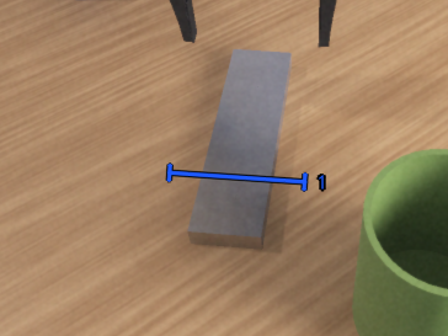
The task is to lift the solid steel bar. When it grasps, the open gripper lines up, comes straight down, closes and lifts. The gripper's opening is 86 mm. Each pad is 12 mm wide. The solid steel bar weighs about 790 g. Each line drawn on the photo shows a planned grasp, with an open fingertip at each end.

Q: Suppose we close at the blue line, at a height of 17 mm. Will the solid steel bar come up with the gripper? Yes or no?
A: No
